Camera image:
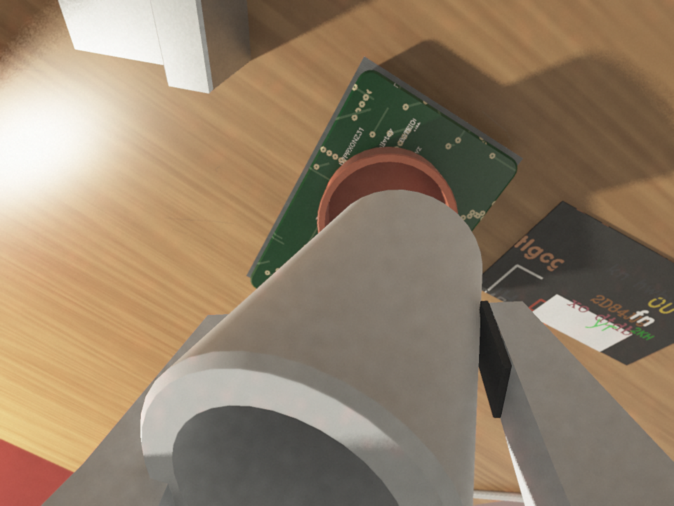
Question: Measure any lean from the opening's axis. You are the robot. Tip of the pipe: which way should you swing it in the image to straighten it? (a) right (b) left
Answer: b

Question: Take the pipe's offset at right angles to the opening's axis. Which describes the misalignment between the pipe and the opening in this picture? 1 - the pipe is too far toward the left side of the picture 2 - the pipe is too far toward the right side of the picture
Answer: 2

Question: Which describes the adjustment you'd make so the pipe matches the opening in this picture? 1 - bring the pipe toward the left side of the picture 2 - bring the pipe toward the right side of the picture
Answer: 1

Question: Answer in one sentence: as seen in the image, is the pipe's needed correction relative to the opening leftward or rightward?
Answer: Its needed correction is leftward.
